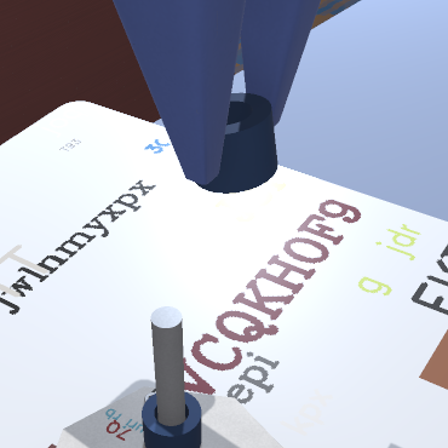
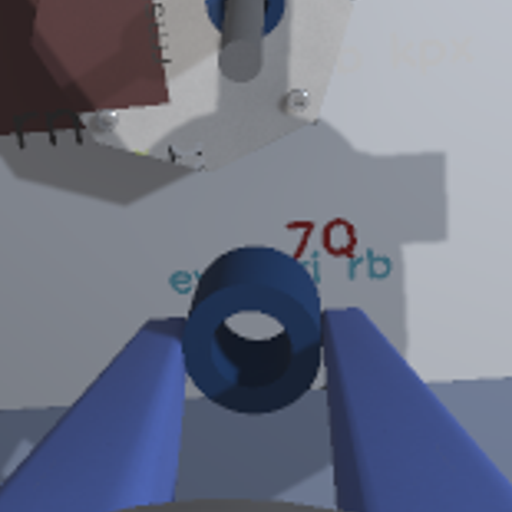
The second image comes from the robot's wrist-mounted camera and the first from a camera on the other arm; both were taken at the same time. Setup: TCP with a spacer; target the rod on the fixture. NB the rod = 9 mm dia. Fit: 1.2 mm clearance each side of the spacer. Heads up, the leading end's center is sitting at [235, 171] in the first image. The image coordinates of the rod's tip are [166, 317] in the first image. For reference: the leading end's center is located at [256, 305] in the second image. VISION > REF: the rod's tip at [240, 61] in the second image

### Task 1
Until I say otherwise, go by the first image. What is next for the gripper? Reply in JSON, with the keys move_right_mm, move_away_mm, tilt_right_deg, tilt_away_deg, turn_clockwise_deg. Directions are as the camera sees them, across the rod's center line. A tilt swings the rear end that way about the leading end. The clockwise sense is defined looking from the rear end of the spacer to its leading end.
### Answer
{"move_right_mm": -18.0, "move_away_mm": 9.7, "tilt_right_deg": 9, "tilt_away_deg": -4, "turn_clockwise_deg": 0}
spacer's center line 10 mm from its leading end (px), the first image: [229, 131]
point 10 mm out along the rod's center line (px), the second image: [238, 79]
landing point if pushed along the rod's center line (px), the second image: [260, 152]
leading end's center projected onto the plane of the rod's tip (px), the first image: [230, 340]
